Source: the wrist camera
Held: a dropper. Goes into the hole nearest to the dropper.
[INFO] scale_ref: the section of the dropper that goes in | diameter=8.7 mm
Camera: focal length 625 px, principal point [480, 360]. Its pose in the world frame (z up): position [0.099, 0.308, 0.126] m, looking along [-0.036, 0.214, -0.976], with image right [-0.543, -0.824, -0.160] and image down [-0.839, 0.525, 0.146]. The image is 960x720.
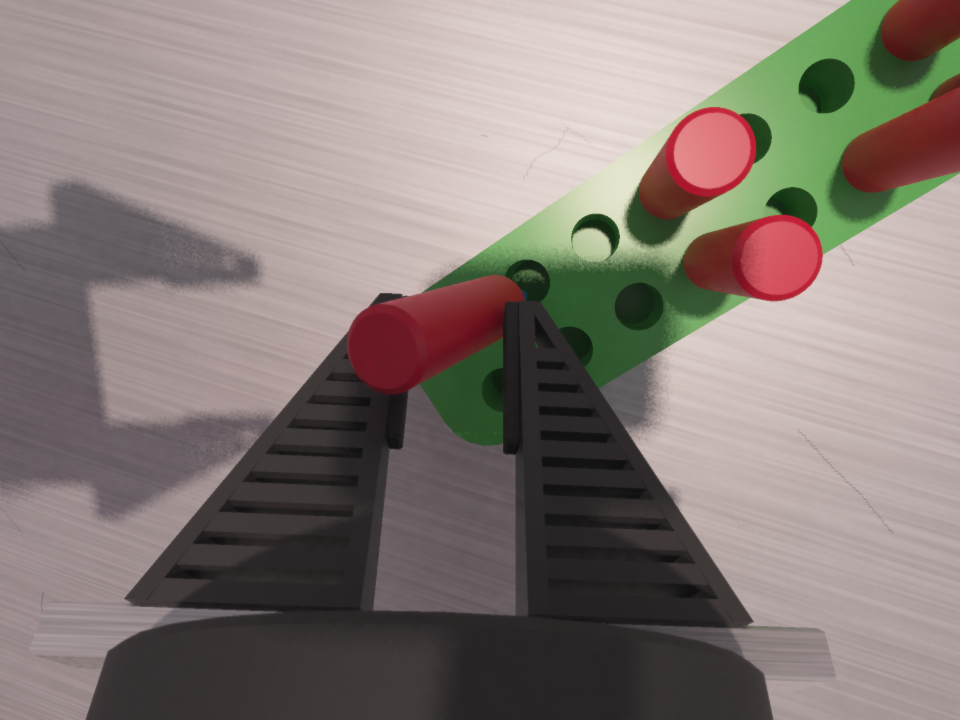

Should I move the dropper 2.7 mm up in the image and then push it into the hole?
No. Swing the dropper's tail end 11° right and 4° up in the image, pivoting on its leading end. Then make that move, and slide it straight in.
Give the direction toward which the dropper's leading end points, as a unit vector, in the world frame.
[-0.05, -0.21, -0.98]
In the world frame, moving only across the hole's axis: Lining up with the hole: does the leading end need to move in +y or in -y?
-y
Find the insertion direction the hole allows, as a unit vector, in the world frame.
[0.00, 0.00, -1.00]
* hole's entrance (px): [526, 282]
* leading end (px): [523, 295]
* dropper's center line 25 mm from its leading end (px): [485, 310]
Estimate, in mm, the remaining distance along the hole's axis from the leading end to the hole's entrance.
Hard to tell when looking along the axis: about 0 to 6 mm. A look from the side would help.
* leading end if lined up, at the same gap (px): [526, 282]
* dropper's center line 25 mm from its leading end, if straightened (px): [511, 301]
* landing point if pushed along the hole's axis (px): [523, 295]
